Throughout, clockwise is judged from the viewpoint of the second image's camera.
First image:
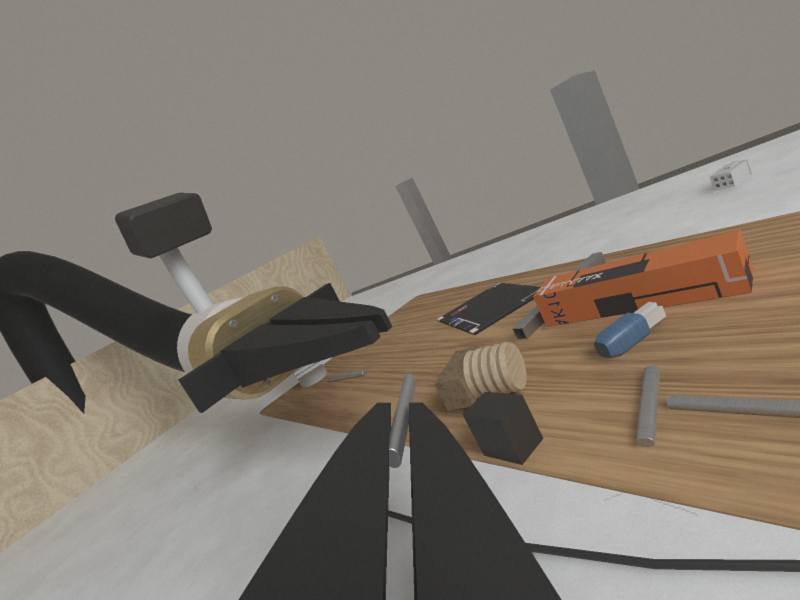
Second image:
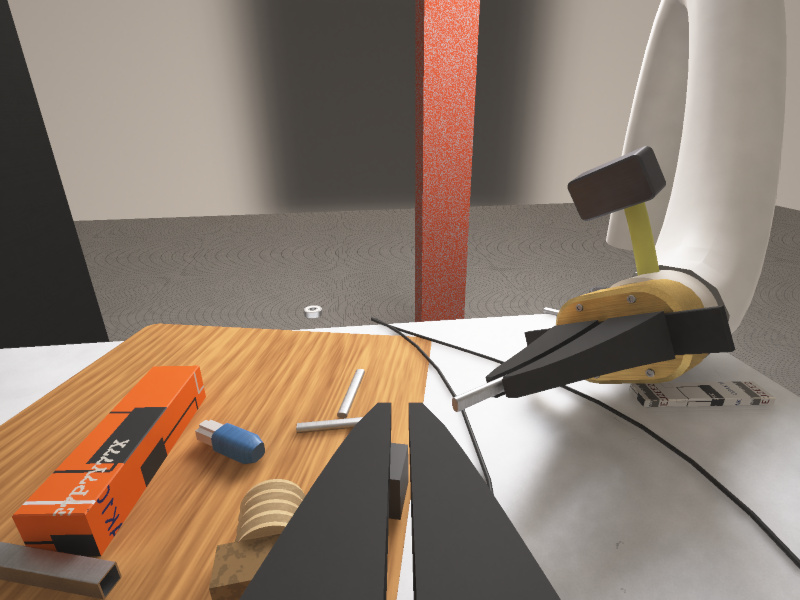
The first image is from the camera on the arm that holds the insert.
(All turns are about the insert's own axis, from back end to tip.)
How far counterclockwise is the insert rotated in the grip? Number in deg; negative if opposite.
-19
